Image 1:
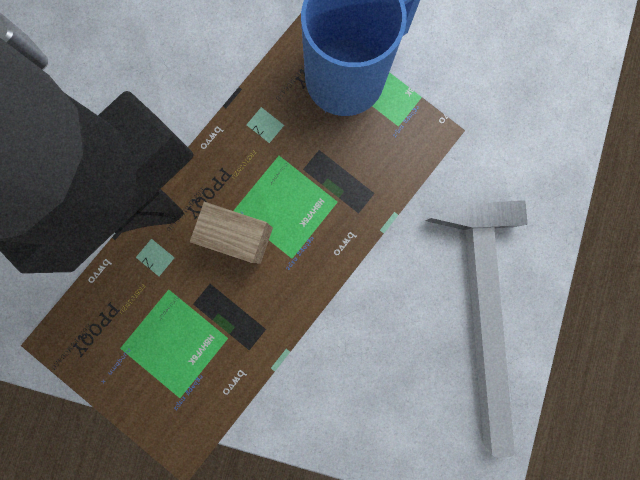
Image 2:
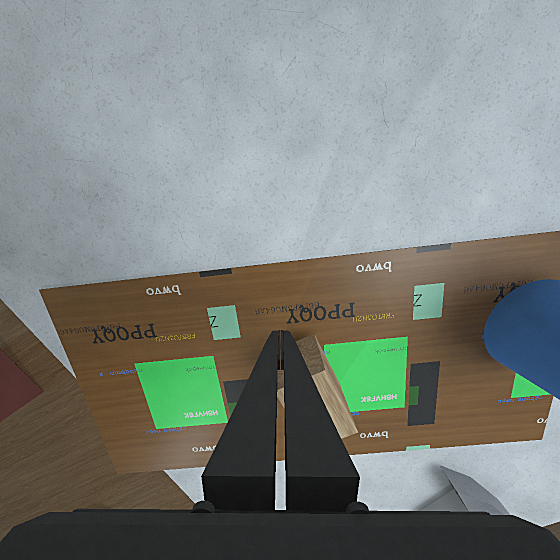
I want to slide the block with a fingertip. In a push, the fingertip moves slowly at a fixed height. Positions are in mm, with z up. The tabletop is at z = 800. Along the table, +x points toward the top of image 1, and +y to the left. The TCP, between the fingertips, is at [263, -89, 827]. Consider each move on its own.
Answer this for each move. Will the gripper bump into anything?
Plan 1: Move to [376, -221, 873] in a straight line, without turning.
Yes.
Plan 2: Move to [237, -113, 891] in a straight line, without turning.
No.
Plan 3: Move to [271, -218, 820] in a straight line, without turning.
Yes.
